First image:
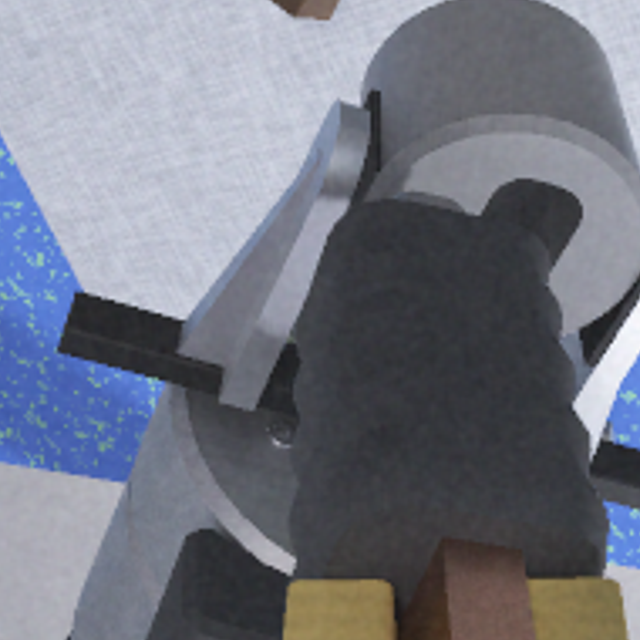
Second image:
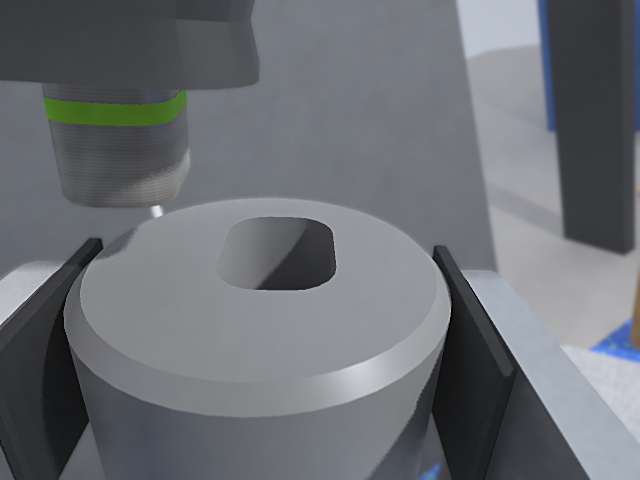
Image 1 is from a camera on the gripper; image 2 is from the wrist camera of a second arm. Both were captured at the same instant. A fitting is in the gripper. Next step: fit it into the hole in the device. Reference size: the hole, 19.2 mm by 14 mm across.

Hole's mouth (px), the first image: (522,233)
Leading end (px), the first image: (415,239)
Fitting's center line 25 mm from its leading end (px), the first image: (426,373)
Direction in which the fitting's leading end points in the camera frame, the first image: [-0.05, -0.55, 0.84]
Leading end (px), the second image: (133,181)
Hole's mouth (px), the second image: (279,248)
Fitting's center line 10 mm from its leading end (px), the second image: (122,91)
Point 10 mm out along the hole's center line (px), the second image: (278,172)
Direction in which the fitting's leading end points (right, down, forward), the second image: [-0.07, 0.89, 0.44]
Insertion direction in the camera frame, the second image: [-0.04, 0.89, 0.45]
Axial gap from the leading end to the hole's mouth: 8.5 mm
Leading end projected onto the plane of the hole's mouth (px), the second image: (143,246)
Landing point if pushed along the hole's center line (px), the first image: (414,201)
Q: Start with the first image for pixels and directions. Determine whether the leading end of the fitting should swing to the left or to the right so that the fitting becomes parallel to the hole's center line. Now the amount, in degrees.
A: Right, 2°
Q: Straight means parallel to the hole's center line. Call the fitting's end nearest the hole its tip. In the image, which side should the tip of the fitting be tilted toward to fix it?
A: Right
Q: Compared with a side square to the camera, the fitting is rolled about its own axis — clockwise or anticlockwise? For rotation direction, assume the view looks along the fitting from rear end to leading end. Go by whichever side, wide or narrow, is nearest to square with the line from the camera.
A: Clockwise
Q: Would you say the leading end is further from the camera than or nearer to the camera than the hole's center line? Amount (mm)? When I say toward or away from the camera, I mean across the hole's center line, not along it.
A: Nearer, 7.5 mm
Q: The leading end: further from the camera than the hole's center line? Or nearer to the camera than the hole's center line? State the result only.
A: Nearer
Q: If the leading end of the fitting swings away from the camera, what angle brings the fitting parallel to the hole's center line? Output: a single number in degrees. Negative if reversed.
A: 0
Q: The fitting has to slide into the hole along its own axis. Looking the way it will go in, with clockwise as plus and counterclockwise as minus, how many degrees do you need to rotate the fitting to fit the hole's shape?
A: +5°
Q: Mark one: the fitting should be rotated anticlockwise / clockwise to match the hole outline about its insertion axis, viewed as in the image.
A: clockwise
